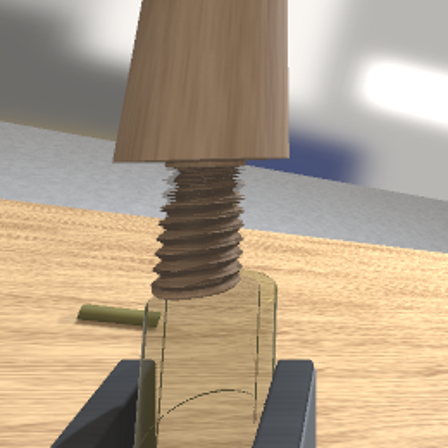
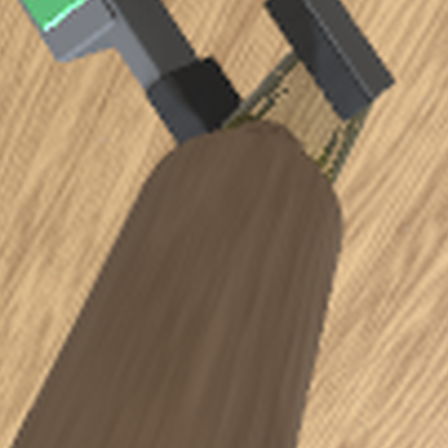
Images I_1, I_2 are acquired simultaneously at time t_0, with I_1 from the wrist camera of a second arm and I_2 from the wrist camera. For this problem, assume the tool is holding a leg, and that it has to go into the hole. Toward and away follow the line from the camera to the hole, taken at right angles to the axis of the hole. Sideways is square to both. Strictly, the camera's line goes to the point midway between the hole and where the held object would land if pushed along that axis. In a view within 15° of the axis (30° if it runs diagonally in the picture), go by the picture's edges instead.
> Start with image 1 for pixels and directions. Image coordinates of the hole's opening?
(214, 293)

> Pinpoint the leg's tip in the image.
(197, 286)

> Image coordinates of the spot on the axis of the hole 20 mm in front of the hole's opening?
(220, 186)

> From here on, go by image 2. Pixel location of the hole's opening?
(267, 173)

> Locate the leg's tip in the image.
(263, 158)

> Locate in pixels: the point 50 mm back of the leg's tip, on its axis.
(198, 340)

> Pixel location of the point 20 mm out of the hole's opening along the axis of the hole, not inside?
(234, 223)

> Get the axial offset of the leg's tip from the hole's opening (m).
0.002 m

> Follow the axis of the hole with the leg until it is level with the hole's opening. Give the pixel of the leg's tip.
(267, 153)

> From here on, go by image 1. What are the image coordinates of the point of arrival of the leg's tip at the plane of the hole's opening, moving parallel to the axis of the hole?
(196, 300)

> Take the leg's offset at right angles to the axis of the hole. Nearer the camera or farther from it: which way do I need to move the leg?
Farther from it.

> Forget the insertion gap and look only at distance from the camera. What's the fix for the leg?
Move it away from the camera.

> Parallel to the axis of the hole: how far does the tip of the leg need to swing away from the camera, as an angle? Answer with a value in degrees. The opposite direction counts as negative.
+8

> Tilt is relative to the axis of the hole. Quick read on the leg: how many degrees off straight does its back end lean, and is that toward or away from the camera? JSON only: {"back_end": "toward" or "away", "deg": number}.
{"back_end": "away", "deg": 8}

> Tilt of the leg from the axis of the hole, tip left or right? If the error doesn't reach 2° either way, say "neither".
neither
